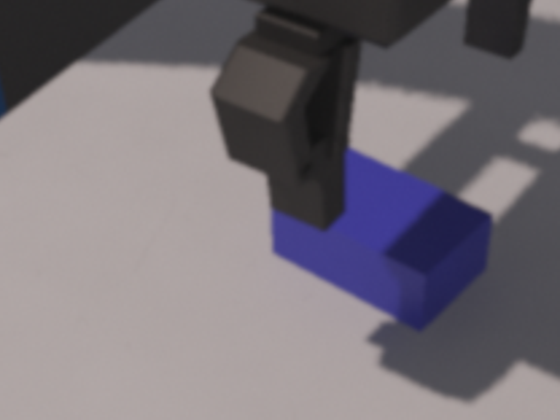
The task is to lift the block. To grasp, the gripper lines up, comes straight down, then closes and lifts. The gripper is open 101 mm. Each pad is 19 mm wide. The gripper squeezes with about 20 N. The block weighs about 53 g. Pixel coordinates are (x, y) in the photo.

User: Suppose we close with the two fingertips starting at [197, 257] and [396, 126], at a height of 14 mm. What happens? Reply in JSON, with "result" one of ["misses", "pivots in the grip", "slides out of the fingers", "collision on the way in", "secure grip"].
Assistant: {"result": "secure grip"}
